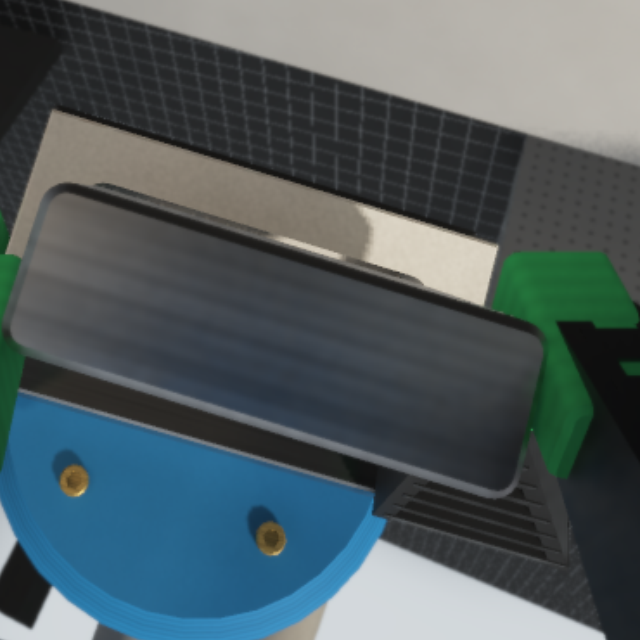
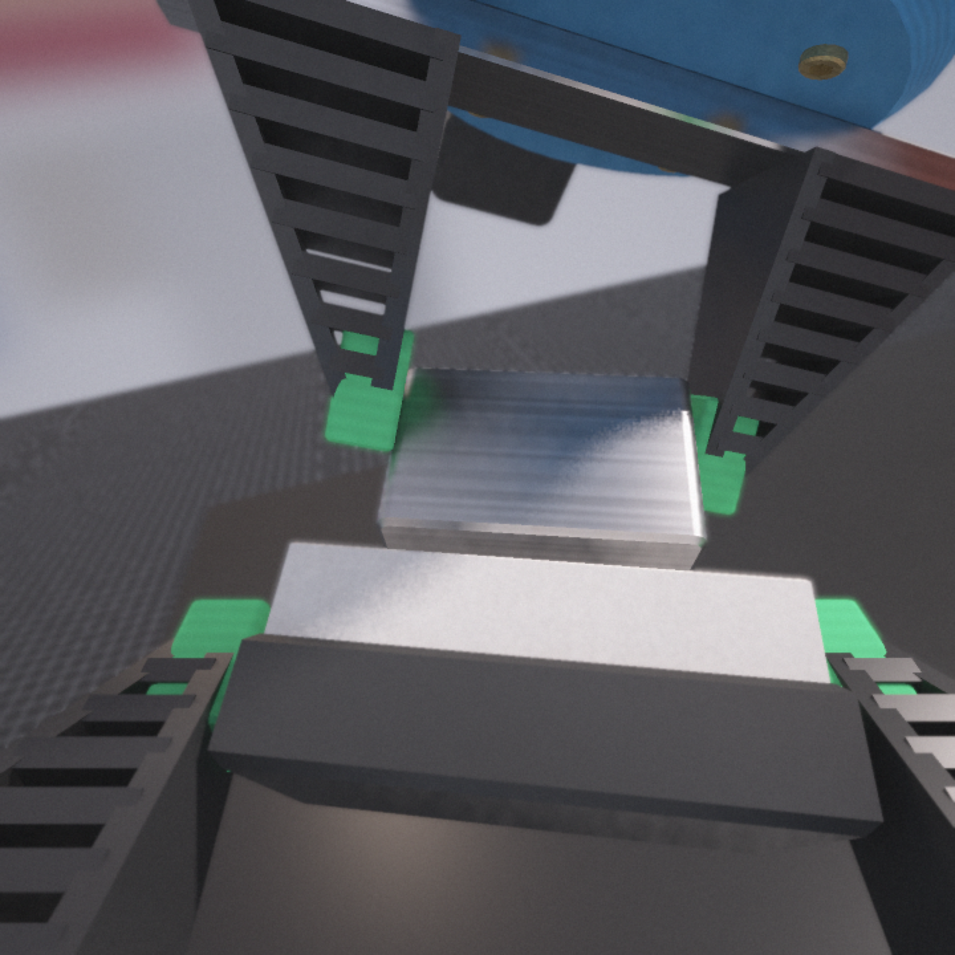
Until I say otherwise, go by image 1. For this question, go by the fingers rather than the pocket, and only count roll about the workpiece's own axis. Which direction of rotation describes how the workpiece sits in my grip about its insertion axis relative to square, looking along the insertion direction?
Clockwise
